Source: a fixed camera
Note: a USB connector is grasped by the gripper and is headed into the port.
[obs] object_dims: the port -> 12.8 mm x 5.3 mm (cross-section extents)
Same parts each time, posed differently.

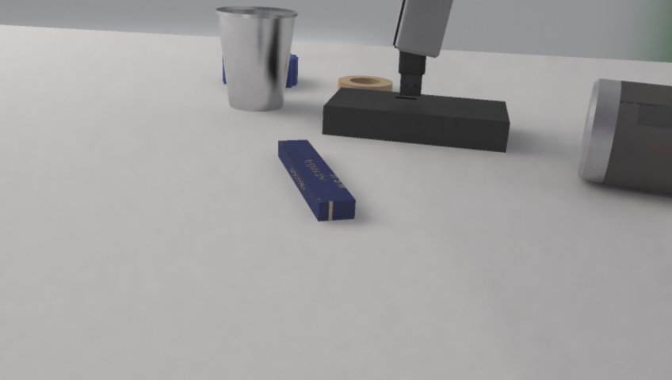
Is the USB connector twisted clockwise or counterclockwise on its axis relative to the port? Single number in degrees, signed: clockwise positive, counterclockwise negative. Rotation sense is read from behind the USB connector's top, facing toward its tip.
-4
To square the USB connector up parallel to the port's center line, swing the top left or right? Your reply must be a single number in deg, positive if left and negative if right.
-1
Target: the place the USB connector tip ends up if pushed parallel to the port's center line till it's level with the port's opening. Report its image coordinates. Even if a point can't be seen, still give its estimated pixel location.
(409, 102)

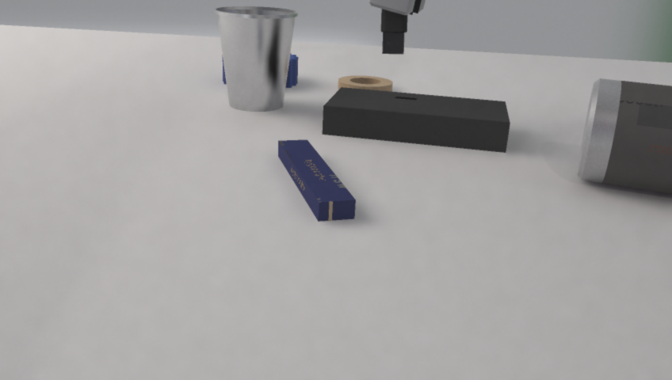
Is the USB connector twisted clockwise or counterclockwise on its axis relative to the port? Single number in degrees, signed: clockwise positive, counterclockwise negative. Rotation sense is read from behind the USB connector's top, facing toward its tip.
0
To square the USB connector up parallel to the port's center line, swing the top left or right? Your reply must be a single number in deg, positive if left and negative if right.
-2
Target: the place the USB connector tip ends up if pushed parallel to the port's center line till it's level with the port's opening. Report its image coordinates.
(389, 97)

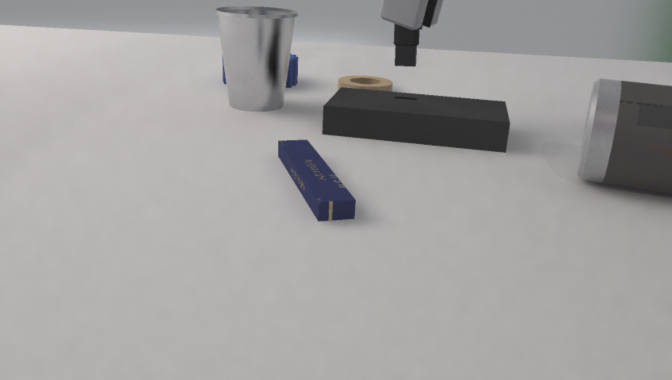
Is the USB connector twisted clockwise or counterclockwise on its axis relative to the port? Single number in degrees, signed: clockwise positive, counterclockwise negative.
8
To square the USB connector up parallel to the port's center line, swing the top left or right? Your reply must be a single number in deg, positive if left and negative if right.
-2
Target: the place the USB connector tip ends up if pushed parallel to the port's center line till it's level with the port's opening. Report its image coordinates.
(402, 94)

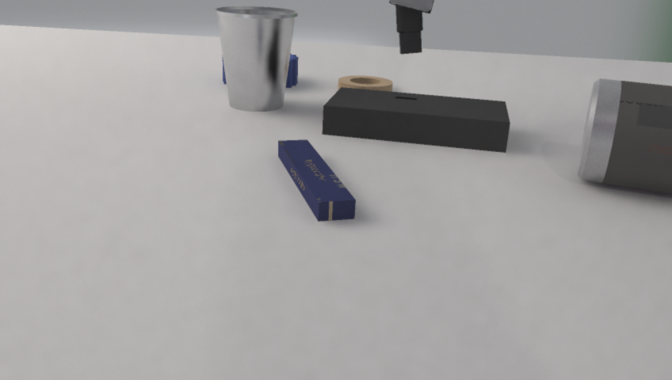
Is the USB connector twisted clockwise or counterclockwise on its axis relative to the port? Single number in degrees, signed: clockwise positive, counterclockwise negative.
-15
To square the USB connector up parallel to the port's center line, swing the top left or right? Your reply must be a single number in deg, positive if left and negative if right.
-8
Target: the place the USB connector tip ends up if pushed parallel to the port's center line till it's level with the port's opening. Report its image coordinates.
(407, 97)

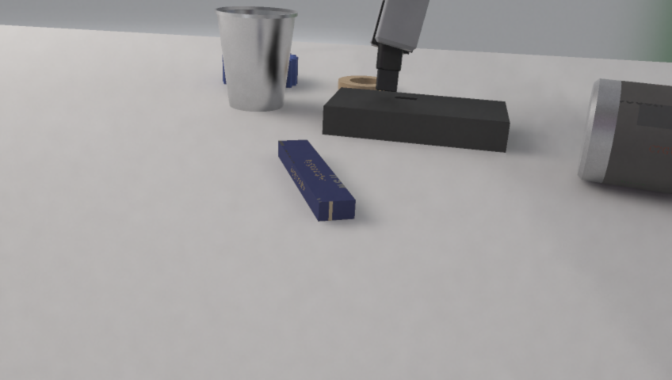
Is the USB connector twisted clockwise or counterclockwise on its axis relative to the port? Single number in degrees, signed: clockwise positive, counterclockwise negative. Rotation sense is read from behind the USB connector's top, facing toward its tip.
-21
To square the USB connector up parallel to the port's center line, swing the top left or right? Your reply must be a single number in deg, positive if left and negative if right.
2
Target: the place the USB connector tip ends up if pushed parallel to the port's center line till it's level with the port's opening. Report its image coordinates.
(385, 96)

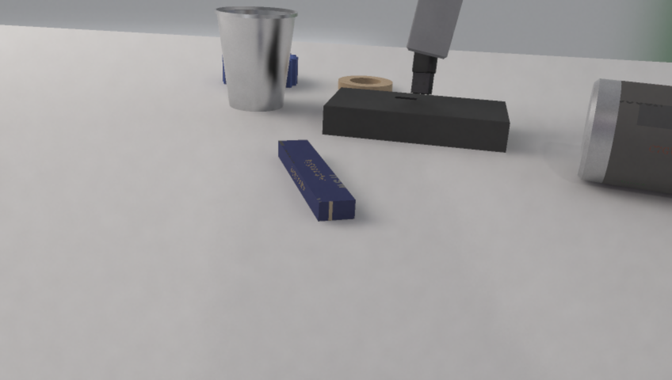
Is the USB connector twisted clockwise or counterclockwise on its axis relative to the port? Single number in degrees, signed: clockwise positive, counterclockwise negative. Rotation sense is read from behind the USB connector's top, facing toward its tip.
30
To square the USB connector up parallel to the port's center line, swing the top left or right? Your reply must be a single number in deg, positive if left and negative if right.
2
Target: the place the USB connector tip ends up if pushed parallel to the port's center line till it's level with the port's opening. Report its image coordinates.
(420, 99)

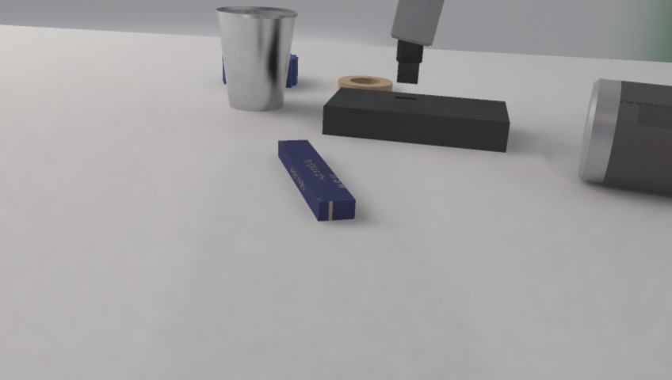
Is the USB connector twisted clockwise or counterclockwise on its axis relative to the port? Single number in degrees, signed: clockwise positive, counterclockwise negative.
0
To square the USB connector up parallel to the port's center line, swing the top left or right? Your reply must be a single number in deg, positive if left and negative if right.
0
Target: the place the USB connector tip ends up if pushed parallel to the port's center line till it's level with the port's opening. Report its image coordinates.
(405, 98)

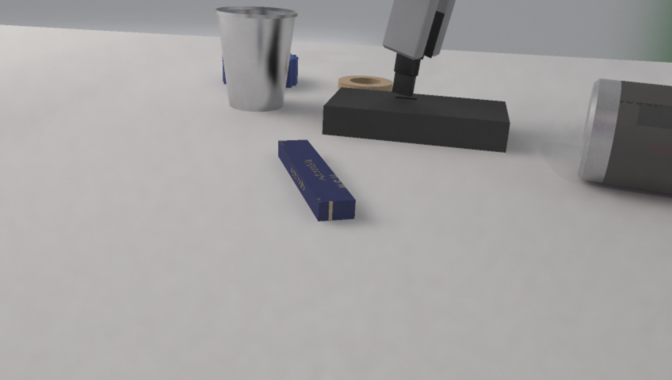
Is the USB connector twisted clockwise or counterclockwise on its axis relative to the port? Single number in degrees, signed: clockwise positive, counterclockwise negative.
19
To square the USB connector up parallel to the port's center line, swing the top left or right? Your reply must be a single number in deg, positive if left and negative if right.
5
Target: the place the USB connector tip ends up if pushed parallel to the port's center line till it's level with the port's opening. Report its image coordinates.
(402, 96)
